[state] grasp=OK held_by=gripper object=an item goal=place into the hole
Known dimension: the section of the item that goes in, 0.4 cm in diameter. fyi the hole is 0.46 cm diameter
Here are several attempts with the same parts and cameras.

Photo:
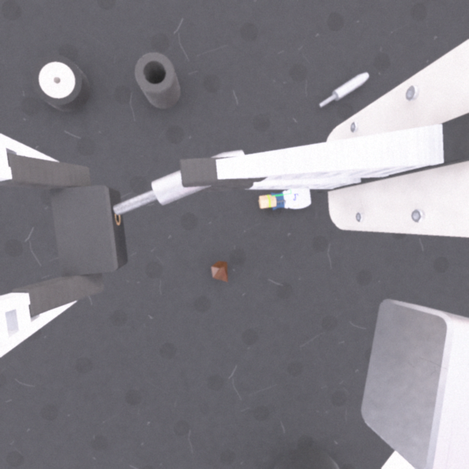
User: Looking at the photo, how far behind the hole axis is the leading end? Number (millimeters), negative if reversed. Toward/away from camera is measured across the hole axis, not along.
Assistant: -4.6
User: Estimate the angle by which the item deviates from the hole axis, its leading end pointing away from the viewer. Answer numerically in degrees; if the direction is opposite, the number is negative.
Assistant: 8.6
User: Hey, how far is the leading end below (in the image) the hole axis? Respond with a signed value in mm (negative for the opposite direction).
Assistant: -2.4
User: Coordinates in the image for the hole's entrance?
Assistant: [117, 217]
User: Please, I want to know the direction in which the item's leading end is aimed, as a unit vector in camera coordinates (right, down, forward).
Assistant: [-0.93, 0.37, 0.04]

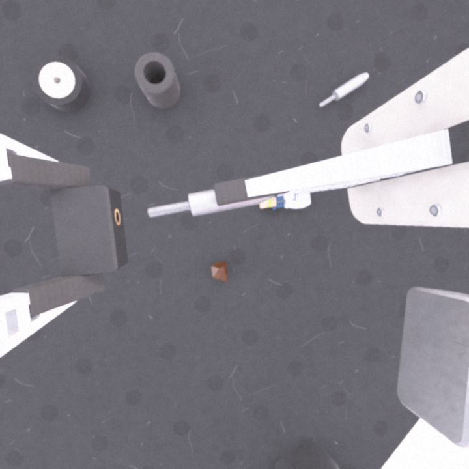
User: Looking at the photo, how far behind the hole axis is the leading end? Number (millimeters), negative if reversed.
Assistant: 2.7
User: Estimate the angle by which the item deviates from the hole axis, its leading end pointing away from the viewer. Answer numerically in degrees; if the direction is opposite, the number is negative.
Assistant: 3.8
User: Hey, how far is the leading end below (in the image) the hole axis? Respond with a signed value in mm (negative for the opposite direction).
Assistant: -0.5
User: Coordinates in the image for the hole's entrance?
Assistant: [117, 217]
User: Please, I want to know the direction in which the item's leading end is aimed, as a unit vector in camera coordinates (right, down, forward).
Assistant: [-0.98, 0.19, -0.07]

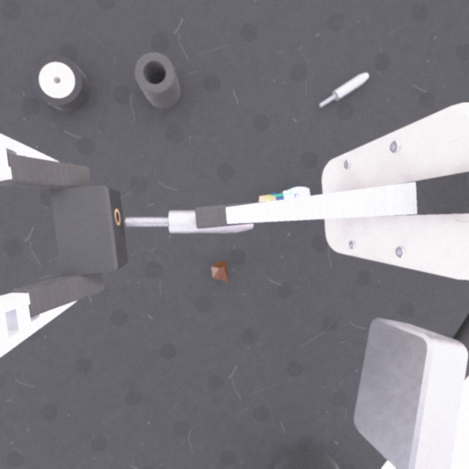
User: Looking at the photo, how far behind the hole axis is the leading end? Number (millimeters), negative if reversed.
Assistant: 2.6
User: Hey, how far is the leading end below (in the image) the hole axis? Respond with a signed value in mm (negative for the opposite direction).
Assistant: 2.3
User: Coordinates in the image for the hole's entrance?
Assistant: [117, 217]
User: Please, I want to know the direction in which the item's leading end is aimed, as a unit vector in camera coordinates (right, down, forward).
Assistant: [-0.99, 0.01, -0.15]
